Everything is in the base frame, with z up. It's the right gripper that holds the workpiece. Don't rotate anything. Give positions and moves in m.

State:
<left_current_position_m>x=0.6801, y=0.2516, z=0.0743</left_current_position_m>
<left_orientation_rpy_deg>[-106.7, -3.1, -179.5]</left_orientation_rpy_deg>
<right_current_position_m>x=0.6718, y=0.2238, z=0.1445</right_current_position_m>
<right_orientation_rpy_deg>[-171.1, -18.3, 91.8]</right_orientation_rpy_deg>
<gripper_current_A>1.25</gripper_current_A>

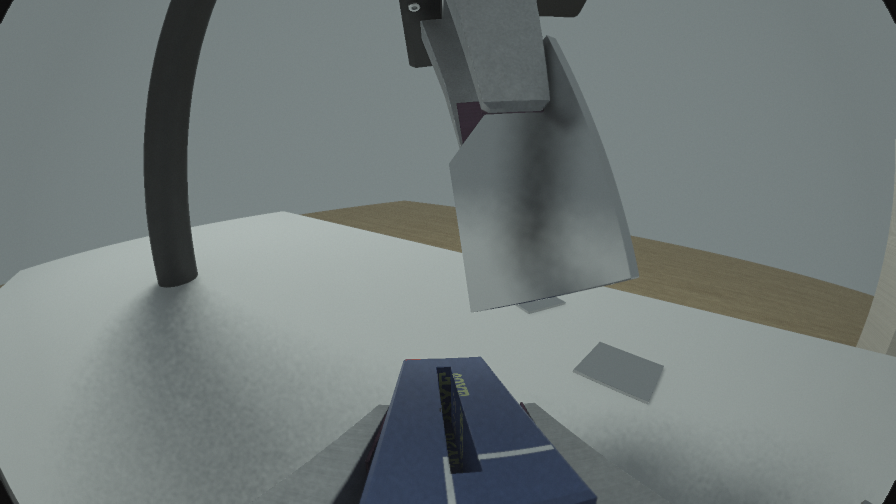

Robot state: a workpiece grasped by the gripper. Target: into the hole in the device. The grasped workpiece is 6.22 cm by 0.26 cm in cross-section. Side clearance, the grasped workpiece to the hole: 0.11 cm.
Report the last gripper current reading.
1.25 A
